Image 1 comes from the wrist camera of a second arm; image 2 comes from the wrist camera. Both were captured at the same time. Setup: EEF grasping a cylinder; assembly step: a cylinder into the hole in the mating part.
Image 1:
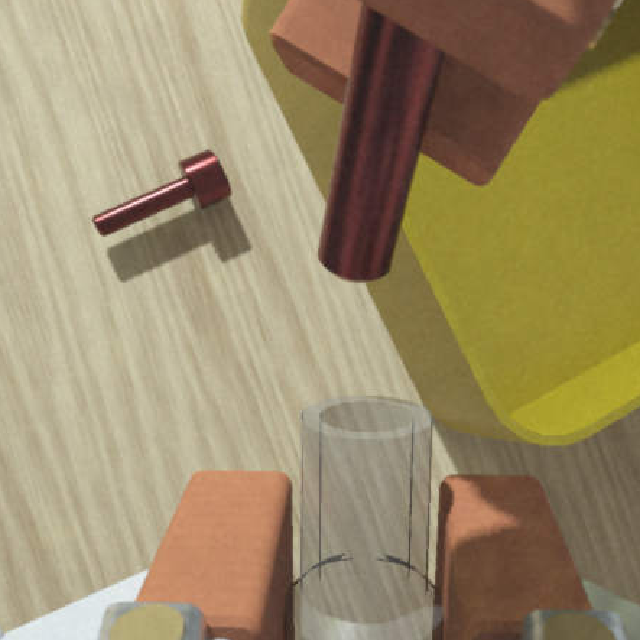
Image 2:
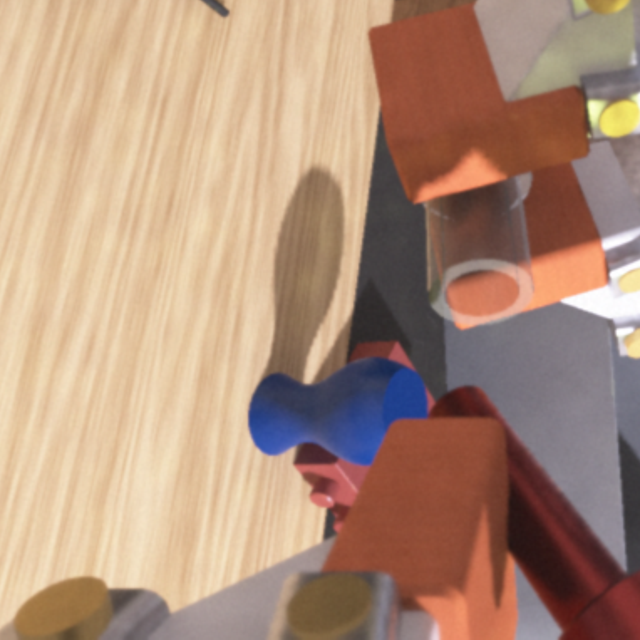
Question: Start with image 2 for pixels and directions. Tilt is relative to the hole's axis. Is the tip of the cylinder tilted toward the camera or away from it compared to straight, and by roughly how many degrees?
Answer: Away from the camera, 15.6°
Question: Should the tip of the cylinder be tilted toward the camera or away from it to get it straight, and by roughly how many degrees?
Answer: Toward the camera, 15.6°
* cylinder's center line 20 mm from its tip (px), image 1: [401, 39]
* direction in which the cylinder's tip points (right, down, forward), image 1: [-0.19, 0.79, 0.58]
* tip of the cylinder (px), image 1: [352, 266]
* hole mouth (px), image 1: [367, 415]
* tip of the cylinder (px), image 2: [453, 408]
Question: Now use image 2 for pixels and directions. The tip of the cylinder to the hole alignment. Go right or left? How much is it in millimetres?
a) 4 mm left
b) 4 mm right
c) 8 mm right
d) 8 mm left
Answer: b
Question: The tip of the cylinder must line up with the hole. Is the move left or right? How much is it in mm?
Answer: right, 4 mm
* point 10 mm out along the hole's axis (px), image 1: [369, 299]
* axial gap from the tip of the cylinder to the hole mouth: 12 mm
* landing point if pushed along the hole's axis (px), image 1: [351, 401]
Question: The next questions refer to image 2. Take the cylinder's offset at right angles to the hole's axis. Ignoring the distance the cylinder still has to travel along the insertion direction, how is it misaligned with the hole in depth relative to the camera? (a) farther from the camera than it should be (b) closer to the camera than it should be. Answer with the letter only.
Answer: a
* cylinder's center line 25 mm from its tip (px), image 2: [596, 604]
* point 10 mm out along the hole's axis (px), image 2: [488, 373]
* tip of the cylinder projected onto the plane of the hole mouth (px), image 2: [449, 308]
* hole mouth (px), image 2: [482, 293]
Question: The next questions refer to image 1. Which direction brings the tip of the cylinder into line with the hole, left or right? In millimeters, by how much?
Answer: right, 1 mm
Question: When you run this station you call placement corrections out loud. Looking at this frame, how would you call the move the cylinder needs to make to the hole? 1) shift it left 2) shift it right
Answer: 2
